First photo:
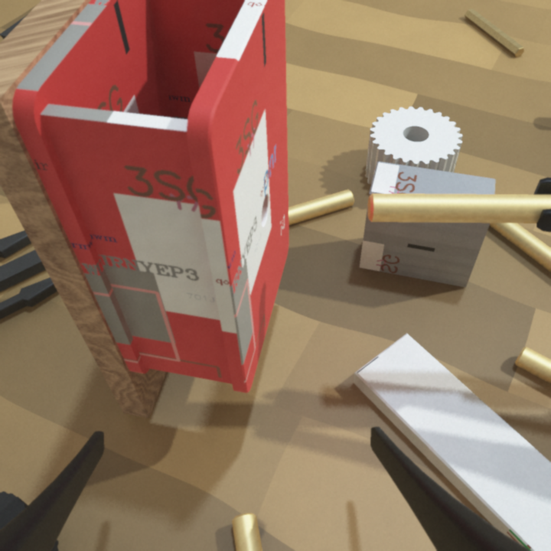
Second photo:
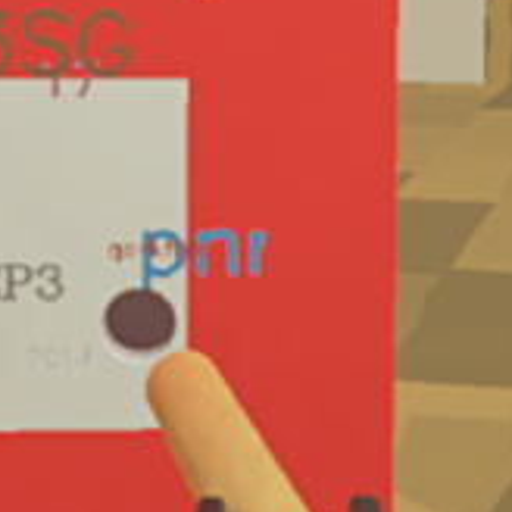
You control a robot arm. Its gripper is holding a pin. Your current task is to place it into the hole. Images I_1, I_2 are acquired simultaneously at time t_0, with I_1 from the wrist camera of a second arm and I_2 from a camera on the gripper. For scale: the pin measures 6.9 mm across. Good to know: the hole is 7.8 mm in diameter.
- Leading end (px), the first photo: (369, 207)
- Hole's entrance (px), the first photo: (265, 210)
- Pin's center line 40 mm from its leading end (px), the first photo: (534, 209)
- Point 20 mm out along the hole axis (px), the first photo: (345, 221)
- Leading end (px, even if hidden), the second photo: (180, 384)
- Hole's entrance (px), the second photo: (138, 325)
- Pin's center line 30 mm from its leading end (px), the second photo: (240, 491)
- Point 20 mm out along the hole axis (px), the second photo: (127, 375)
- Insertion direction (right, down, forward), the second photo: [-0.08, -0.06, 0.99]
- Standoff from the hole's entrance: 2.5 cm
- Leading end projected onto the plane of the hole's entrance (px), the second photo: (188, 320)
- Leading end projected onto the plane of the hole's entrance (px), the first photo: (269, 194)
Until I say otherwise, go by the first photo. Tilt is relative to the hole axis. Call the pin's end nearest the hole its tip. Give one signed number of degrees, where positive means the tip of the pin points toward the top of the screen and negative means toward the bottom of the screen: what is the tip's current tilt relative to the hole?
-7
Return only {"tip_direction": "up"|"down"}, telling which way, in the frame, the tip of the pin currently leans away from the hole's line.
{"tip_direction": "down"}
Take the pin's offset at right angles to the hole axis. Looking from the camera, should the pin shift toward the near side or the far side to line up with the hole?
Near side
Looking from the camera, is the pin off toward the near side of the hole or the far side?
Far side
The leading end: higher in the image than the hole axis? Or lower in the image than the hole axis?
Higher
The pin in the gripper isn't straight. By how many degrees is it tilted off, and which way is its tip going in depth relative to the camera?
8°, tip toward the camera
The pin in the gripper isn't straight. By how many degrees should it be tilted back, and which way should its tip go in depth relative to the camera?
8°, tip away from the camera
